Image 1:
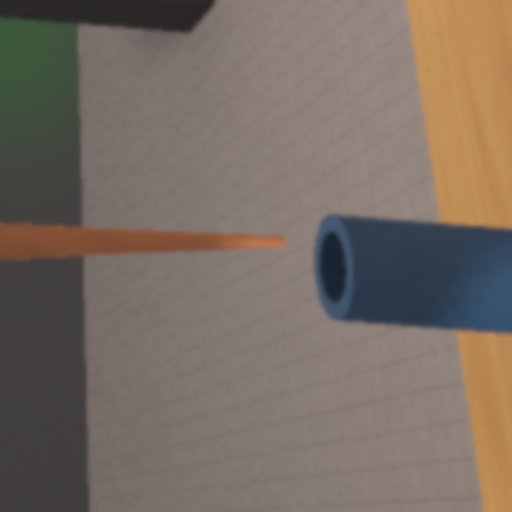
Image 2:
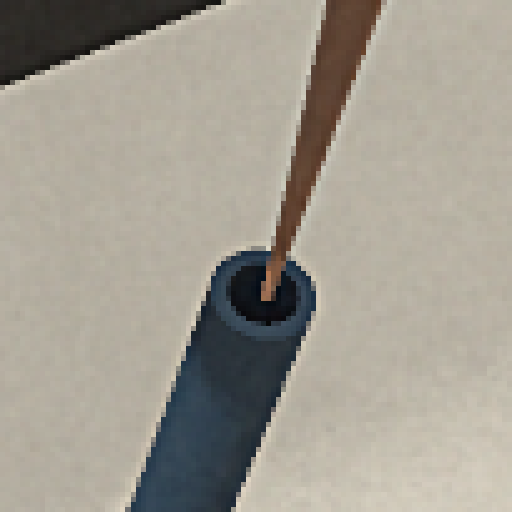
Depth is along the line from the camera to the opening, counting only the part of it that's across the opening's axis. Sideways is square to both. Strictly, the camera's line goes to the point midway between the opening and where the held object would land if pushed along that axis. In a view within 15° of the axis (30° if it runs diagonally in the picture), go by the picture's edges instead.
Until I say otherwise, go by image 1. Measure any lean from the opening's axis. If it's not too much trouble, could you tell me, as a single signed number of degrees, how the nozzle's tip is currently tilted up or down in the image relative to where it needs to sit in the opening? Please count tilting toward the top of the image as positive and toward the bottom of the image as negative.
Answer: +4°
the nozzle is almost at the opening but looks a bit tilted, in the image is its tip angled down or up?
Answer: its tip is angled up.
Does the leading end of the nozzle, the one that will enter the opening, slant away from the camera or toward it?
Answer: toward
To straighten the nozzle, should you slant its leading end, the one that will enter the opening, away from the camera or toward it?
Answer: away
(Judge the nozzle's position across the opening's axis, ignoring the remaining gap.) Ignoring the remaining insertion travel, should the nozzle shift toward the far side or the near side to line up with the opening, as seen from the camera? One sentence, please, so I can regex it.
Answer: It should shift toward the far side.
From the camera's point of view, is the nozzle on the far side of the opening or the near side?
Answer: The near side
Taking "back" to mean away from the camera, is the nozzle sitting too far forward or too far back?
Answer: too far forward
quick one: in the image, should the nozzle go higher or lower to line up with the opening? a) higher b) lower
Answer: b
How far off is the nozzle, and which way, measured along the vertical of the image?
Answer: 2.1 mm toward the top
